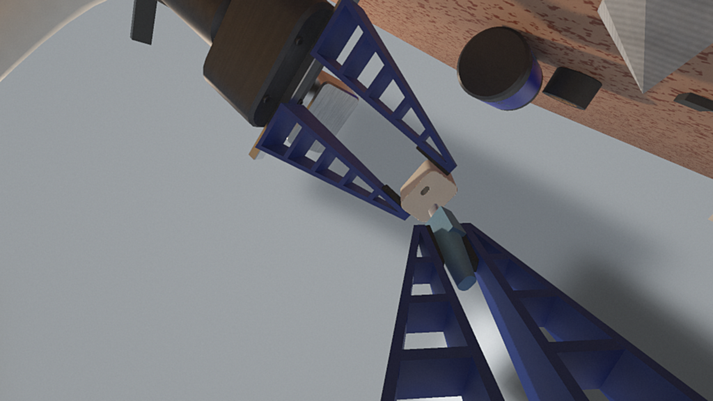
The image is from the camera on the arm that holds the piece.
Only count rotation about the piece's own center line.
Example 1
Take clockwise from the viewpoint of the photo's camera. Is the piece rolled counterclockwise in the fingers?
no
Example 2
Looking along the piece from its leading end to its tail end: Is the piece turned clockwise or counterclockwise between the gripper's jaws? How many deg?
counterclockwise, 31.3 degrees
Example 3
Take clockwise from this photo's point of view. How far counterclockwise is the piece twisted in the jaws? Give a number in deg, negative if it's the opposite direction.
-31.3
